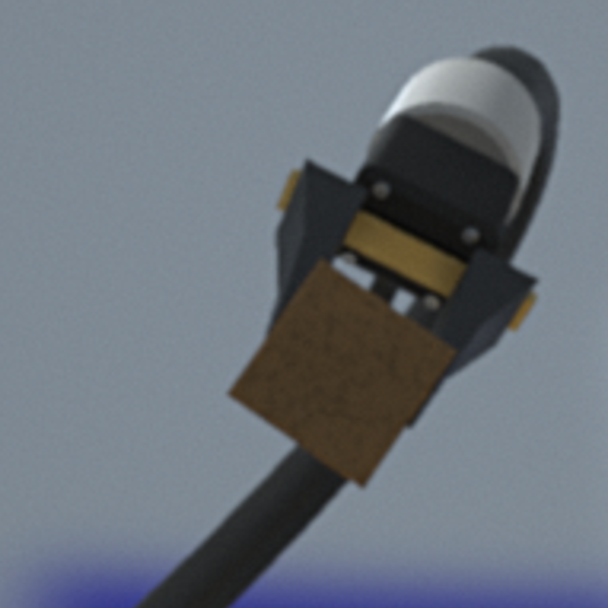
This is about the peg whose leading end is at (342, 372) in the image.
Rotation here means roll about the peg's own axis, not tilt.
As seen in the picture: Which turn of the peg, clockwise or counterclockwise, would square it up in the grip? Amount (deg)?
7° counterclockwise

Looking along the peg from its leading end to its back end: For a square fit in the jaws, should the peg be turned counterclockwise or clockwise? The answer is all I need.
Counterclockwise

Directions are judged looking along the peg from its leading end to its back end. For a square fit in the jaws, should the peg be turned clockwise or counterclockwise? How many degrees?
7° counterclockwise
